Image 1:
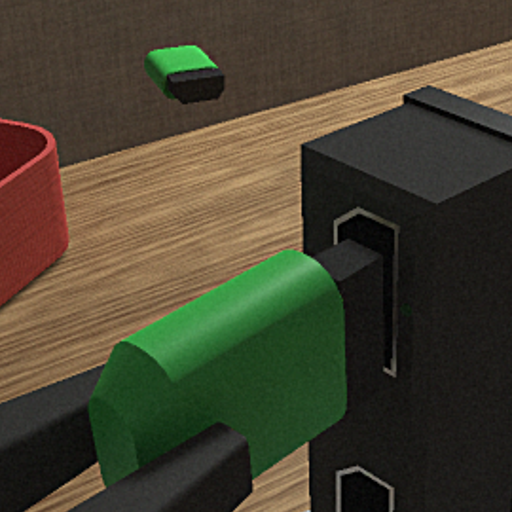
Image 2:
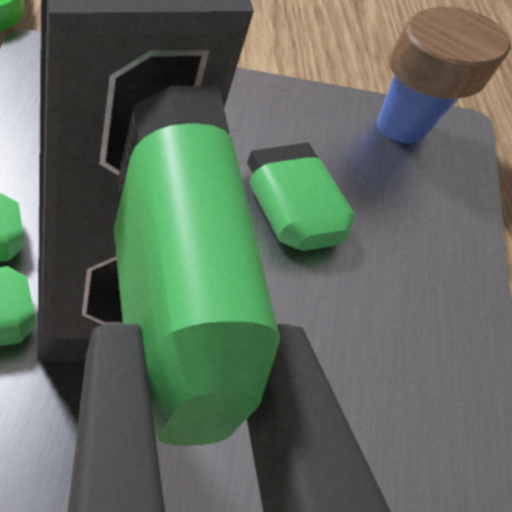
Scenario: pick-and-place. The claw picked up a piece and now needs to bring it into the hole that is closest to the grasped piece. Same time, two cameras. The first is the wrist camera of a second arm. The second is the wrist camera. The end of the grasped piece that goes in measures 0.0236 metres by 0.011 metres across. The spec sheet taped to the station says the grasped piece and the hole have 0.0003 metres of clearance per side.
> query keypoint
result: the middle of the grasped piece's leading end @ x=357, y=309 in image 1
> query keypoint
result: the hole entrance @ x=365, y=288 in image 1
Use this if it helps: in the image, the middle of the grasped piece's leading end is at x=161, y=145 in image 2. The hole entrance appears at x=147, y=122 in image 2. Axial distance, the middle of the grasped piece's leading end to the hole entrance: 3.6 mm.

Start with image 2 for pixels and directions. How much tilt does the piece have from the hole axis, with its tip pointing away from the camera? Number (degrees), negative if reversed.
-4
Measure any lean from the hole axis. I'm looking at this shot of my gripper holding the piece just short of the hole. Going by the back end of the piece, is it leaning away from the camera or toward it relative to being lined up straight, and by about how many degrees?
Away from the camera, 4°
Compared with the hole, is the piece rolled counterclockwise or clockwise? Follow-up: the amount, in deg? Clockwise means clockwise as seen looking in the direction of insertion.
2 degrees clockwise
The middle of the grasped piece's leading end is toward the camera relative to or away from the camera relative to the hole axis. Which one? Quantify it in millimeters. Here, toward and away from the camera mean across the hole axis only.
1.7 mm away
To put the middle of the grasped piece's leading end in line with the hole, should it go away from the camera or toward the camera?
toward
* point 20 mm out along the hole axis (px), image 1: x=263, y=339
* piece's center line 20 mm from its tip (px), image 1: x=256, y=372
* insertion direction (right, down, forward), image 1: [0.68, -0.39, 0.62]
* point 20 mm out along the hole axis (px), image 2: x=160, y=222
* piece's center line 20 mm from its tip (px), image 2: x=178, y=254
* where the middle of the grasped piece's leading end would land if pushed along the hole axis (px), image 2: x=158, y=128
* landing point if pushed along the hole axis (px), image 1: x=374, y=300
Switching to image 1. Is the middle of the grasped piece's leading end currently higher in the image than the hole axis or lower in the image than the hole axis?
lower
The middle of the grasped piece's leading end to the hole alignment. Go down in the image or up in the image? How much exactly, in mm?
2.2 mm up
